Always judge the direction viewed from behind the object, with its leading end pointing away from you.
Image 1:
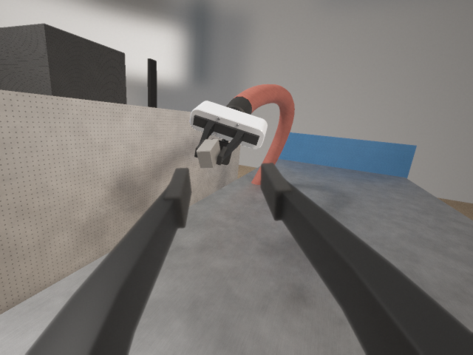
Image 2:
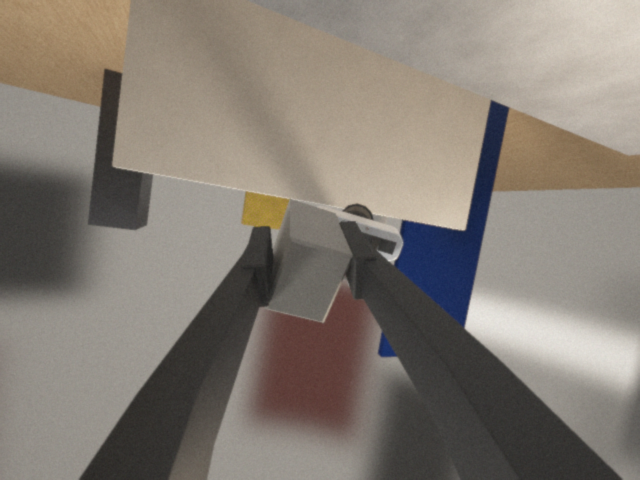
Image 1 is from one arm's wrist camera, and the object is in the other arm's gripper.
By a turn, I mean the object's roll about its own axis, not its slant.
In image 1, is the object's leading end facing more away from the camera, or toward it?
toward

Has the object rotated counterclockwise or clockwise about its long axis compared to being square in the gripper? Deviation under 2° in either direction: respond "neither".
clockwise
